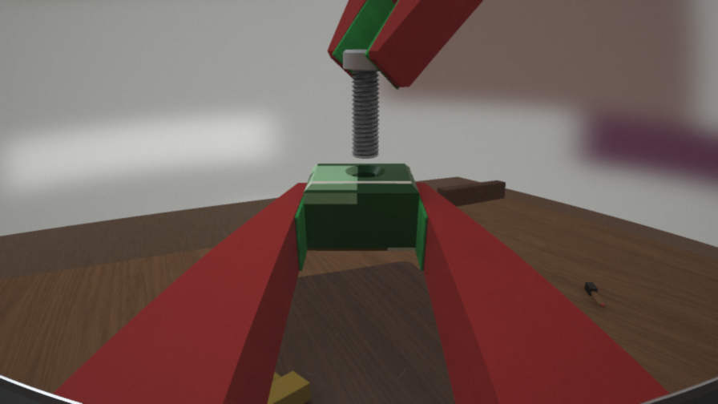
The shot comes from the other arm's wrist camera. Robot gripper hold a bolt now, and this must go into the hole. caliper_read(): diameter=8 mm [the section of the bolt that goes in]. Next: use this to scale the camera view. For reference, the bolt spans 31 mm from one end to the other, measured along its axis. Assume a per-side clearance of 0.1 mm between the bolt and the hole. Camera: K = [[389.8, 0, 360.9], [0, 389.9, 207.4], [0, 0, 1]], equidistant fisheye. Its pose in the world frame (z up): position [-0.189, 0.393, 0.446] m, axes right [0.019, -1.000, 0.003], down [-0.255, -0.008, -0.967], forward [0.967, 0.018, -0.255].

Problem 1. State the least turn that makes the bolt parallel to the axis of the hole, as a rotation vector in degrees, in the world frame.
[0, 0, 0]

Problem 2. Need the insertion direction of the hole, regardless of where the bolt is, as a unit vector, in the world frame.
[0.16, 0.00, -0.99]

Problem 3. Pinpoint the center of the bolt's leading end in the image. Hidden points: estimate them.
(365, 155)

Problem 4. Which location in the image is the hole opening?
(365, 171)

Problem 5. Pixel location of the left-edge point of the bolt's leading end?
(352, 155)

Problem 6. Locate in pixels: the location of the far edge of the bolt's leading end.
(365, 151)

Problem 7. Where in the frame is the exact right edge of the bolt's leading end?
(378, 155)

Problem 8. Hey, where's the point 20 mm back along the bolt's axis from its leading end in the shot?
(365, 86)

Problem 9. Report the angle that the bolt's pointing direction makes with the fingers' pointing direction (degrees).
38.8

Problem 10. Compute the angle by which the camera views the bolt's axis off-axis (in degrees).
74.0

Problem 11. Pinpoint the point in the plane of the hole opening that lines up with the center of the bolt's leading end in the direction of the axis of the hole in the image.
(365, 171)
